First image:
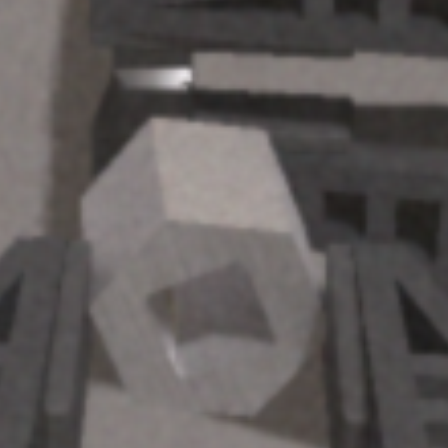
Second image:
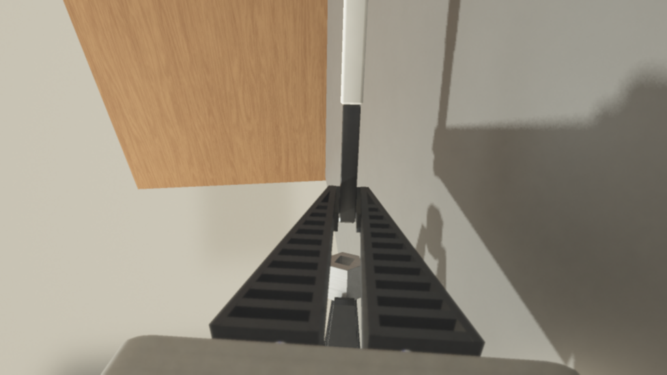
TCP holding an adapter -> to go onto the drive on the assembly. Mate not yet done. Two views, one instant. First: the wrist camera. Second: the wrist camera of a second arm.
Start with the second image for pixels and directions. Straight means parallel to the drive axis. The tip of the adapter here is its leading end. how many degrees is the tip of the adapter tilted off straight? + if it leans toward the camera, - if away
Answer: -4°

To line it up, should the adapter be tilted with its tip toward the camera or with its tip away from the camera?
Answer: Tilt it 4° with its tip toward the camera.

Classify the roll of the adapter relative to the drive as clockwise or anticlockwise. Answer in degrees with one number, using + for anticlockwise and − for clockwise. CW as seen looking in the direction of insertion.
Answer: 21

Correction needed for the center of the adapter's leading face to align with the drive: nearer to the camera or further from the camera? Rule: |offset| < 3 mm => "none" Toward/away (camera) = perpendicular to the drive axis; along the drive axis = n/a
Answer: Further

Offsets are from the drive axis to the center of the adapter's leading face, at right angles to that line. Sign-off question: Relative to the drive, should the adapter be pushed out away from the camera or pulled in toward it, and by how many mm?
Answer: Out away from the camera, 4 mm

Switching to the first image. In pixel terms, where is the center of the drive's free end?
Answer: [152, 113]

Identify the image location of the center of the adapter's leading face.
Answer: [191, 210]

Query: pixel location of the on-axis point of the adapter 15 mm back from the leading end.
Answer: [204, 281]

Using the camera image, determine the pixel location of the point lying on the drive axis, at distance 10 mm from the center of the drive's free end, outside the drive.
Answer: [151, 151]

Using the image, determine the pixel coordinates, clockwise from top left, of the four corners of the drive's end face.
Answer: [117, 81], [187, 82], [186, 145], [117, 144]

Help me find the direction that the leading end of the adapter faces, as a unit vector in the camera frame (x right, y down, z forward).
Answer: [-0.01, -0.47, 0.88]

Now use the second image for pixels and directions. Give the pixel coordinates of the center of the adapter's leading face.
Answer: [344, 260]

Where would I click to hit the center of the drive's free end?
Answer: [347, 220]

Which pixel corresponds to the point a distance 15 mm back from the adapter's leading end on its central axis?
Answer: [343, 282]

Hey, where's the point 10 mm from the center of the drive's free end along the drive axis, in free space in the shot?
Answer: [346, 235]

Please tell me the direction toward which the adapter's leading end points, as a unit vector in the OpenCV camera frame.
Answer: [0.02, -0.96, -0.28]

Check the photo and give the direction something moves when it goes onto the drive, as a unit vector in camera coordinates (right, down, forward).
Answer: [0.02, -0.94, -0.34]

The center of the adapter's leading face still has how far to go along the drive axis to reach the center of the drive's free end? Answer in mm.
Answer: 25 mm

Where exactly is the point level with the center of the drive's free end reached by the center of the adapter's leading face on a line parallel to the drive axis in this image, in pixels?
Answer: [346, 223]

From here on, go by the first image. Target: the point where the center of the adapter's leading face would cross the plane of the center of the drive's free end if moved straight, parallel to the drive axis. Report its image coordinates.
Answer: [188, 109]
